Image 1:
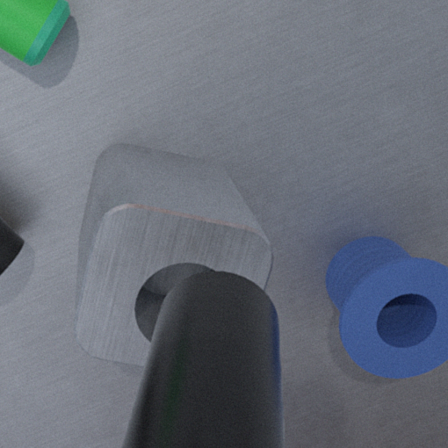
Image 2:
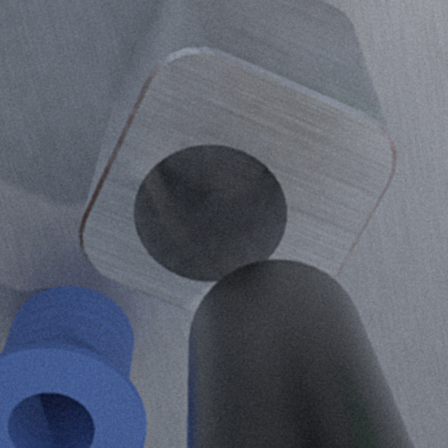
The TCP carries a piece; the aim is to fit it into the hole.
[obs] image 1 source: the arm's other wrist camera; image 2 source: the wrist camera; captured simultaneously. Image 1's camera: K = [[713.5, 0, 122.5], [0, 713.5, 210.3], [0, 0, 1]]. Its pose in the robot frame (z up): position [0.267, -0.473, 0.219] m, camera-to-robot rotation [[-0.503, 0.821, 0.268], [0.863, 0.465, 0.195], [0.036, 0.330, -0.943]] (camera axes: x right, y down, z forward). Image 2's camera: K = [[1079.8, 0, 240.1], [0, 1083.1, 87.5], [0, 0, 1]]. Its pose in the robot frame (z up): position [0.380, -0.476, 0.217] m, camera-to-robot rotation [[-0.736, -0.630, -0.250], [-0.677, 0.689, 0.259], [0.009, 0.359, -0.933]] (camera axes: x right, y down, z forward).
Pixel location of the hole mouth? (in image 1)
[184, 308]
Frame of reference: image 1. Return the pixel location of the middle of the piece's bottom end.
[218, 325]
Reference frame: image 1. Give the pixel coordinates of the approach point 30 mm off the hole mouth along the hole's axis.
[201, 375]
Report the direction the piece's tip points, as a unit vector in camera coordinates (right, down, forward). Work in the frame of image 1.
[0.18, -0.34, 0.92]
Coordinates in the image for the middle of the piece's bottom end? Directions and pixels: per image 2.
[276, 344]
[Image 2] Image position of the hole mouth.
[210, 215]
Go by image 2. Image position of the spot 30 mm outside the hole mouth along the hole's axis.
[206, 318]
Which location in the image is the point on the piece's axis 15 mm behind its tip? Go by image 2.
[285, 390]
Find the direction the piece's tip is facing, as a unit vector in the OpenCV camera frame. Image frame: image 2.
[-0.04, -0.15, 0.99]
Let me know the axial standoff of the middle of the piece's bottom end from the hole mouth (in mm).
28.2
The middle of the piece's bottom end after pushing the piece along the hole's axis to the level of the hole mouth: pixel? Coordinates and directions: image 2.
[269, 244]
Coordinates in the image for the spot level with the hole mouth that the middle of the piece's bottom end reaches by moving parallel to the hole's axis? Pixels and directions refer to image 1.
[199, 269]
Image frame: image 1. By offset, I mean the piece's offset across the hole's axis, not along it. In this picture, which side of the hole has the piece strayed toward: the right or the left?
It has strayed toward the right.
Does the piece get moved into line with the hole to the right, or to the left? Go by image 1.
left
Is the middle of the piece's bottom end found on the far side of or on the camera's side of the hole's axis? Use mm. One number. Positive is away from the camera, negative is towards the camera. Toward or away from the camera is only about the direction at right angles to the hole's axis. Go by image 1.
-9.2
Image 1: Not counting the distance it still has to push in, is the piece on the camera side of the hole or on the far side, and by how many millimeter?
On the camera side, 9.2 mm.
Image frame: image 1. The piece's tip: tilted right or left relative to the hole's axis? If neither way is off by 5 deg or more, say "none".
right
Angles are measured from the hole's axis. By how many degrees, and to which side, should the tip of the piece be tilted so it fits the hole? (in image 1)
12° to the left
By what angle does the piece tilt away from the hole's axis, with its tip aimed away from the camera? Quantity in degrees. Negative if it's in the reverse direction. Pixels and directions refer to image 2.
12
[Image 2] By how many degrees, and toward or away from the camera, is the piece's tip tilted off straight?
12 degrees, away from the camera.
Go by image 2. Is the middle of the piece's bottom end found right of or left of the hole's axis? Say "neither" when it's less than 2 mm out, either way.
right
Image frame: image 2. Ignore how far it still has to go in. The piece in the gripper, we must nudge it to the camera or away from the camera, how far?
To the camera, 5.6 mm.
